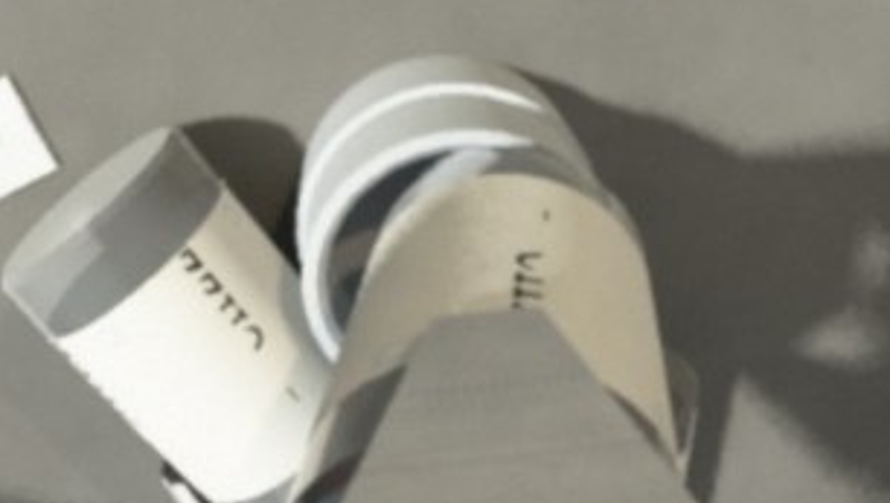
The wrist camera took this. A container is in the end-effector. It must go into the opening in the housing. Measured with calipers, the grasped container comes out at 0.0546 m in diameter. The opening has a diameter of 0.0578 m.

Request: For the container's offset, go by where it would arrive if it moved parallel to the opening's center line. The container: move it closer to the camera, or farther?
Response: Farther
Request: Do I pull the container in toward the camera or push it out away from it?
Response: Push it out away from the camera, 2.9 mm.
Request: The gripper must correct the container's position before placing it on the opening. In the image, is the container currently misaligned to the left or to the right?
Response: To the right
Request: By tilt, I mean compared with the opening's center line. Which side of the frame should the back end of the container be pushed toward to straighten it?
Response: Right
